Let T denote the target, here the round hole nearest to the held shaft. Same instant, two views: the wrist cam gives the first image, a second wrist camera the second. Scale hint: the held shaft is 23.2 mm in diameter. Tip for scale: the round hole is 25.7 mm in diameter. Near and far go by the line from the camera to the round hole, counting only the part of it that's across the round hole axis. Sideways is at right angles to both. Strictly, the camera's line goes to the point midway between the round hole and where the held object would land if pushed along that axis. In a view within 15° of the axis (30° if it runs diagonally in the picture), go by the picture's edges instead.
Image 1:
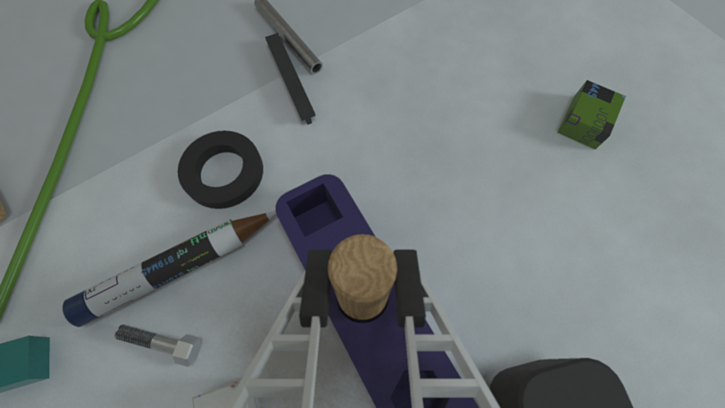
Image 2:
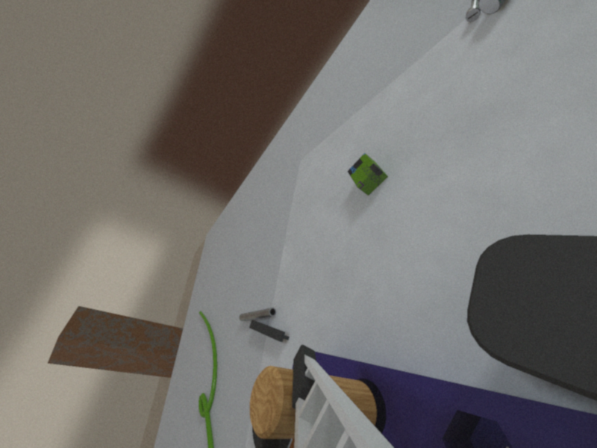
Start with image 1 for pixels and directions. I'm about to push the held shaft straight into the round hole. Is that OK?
Yes. It's lined up and straight, so push it straight in.
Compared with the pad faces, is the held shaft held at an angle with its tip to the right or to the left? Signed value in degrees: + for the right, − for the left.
0
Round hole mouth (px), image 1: (362, 295)
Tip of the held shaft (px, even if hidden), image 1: (362, 294)
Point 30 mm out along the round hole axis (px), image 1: (362, 283)
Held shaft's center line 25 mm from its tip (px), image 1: (362, 284)
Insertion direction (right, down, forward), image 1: [0.00, 0.38, 0.93]
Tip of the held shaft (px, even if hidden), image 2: (358, 407)
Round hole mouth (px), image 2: (364, 407)
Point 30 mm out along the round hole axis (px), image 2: (322, 403)
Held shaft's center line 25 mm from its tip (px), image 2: (322, 404)
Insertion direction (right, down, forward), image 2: [0.78, 0.42, 0.47]
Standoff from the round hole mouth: 4.8 mm
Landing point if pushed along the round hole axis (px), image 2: (364, 408)
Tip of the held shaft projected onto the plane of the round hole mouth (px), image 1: (362, 295)
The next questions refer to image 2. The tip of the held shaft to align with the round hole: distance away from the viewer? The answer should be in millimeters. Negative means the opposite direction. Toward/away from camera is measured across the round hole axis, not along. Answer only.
0.2
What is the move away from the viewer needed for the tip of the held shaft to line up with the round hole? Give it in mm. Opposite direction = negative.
0.2
